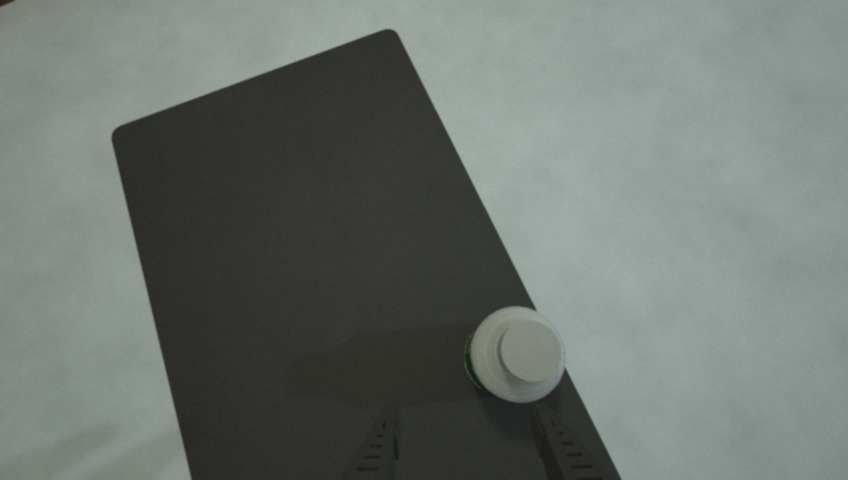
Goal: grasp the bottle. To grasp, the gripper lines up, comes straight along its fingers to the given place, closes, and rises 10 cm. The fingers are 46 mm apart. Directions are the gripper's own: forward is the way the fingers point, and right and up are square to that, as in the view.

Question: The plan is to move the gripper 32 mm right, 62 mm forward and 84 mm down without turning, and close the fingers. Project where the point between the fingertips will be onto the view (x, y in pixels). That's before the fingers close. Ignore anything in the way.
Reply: [515, 461]

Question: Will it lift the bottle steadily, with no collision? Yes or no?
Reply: No

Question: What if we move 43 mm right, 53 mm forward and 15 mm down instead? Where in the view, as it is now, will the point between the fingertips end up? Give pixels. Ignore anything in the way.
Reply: [545, 362]

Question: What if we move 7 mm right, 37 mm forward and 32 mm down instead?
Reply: [474, 416]

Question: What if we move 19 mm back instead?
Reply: [470, 457]

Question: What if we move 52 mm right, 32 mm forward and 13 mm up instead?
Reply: [584, 334]
